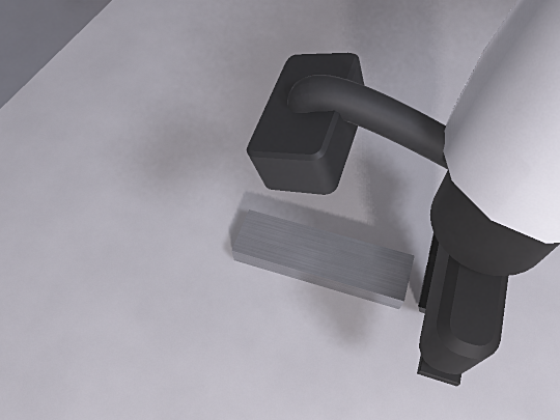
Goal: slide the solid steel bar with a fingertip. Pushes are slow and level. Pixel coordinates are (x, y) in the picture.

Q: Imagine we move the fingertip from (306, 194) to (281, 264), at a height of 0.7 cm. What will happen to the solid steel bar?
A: It slides, and turns counterclockwise by about 35° (seen from above).
